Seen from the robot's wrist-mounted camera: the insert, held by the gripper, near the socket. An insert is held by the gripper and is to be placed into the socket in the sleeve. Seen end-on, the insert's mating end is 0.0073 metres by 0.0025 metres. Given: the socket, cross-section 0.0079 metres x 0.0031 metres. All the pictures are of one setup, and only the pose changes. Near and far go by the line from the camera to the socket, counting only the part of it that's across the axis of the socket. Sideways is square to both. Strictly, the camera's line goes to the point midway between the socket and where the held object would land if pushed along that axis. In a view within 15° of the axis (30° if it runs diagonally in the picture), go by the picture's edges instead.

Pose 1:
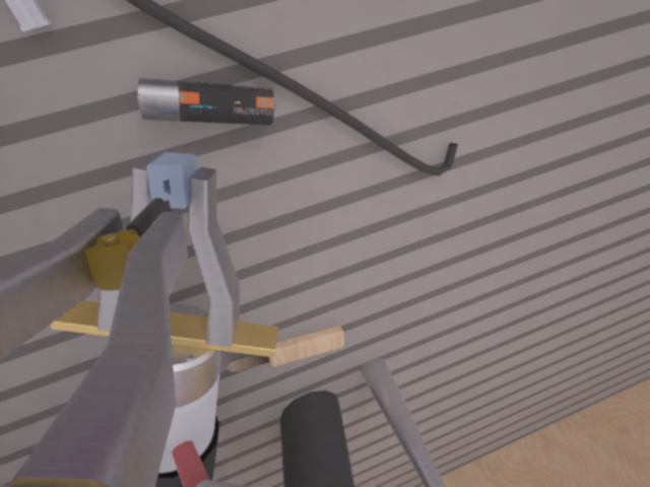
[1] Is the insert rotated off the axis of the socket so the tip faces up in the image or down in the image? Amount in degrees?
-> 2° up

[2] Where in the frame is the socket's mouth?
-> [166, 187]

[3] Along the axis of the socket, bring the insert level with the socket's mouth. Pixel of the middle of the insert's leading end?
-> [172, 201]

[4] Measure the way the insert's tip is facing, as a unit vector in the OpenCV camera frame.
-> [0.00, -0.49, 0.87]

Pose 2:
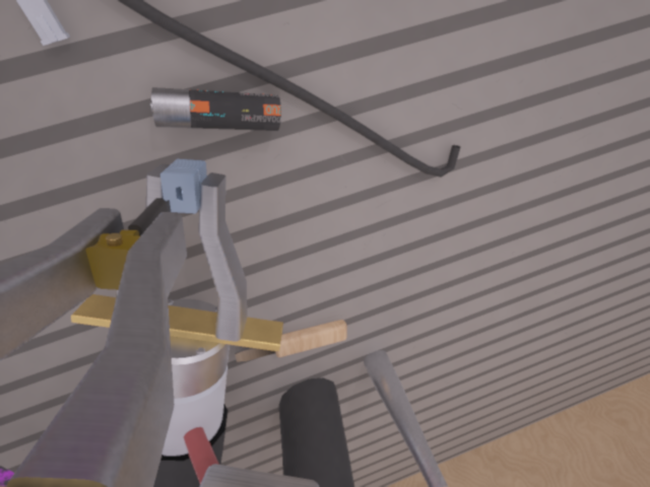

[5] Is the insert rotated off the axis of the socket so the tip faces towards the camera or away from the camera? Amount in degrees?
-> 0°

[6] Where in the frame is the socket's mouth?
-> [178, 193]

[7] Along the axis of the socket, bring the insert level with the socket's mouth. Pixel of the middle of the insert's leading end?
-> [178, 193]

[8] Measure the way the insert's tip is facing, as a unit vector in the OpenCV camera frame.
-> [0.00, -0.49, 0.87]

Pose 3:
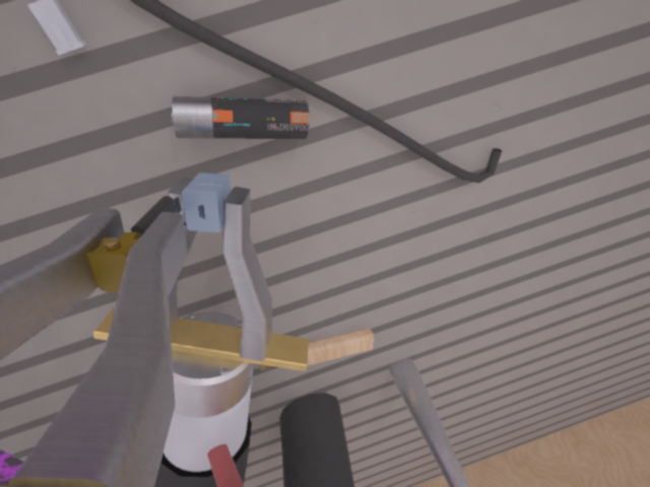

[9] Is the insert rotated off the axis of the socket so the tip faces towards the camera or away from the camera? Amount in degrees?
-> 4° towards

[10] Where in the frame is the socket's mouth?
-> [201, 212]

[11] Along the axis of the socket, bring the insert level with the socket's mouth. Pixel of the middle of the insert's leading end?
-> [178, 202]

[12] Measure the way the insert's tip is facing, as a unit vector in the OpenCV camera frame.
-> [0.11, -0.54, 0.83]

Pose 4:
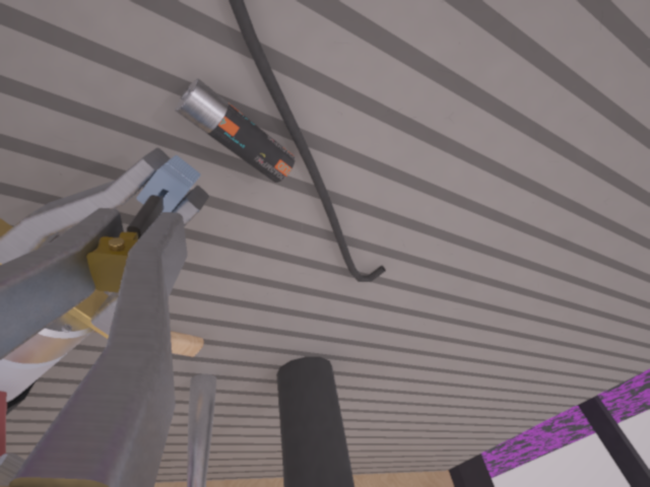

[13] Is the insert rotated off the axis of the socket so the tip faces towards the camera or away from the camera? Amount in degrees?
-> 1° towards

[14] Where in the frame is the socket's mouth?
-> [161, 194]

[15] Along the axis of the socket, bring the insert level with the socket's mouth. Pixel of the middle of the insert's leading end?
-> [166, 196]

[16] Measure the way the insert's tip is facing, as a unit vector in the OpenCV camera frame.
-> [-0.05, -0.55, 0.83]

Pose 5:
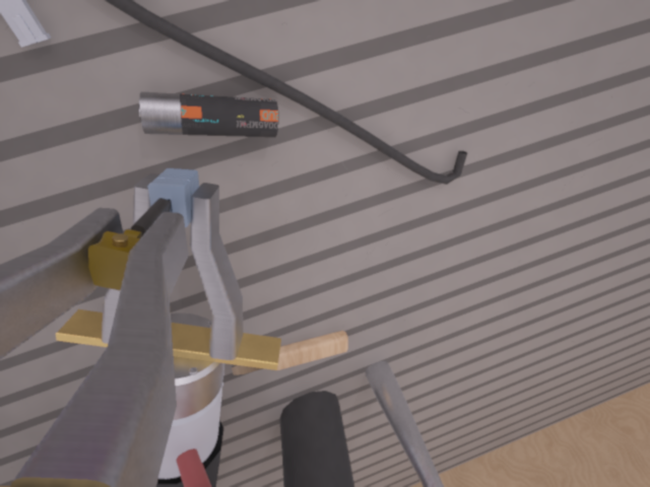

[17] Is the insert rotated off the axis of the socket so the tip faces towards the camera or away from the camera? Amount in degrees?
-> 0°

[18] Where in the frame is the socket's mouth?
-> [168, 206]

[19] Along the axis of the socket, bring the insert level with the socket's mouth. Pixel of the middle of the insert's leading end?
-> [168, 206]

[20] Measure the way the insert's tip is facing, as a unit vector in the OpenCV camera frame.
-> [0.00, -0.49, 0.87]

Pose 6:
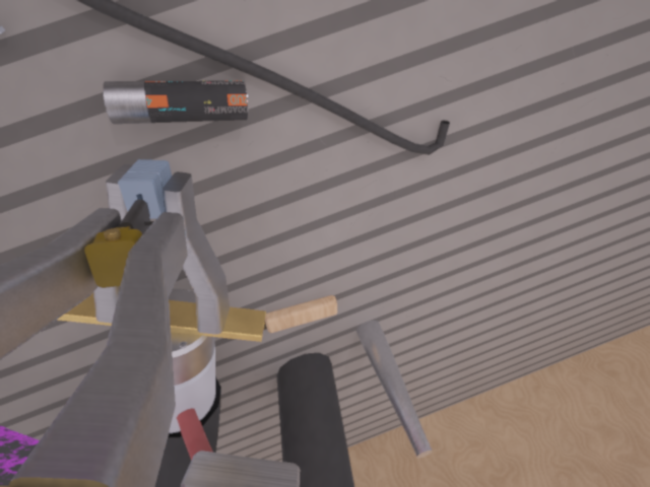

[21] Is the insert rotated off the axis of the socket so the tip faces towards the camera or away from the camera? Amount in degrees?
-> 17° away

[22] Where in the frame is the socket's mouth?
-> [140, 200]

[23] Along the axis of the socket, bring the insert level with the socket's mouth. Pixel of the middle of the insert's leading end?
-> [152, 201]

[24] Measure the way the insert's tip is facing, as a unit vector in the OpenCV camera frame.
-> [-0.21, -0.43, 0.88]

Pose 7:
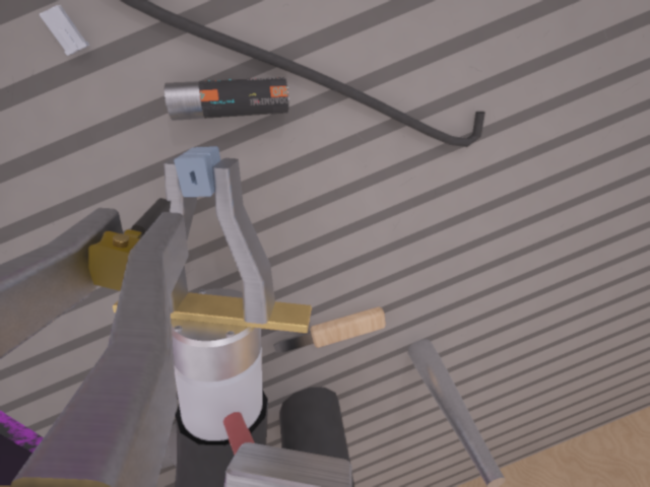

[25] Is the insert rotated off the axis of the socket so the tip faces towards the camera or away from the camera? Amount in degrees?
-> 3° away

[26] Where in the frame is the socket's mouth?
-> [193, 178]

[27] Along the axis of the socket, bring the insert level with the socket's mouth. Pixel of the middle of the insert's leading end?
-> [190, 185]

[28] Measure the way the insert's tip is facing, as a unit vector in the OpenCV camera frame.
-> [0.00, -0.49, 0.87]

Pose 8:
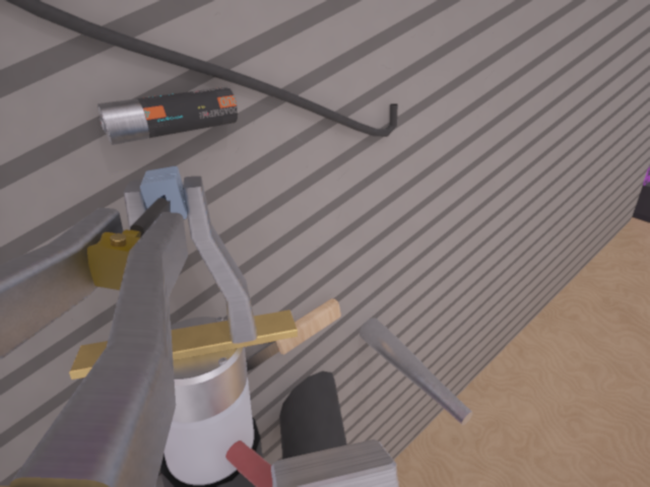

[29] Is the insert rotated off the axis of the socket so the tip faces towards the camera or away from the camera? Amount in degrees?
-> 8° towards

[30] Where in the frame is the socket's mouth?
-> [164, 202]

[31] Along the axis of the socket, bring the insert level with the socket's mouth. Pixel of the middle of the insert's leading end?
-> [168, 201]

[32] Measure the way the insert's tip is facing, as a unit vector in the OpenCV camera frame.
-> [0.00, -0.49, 0.87]
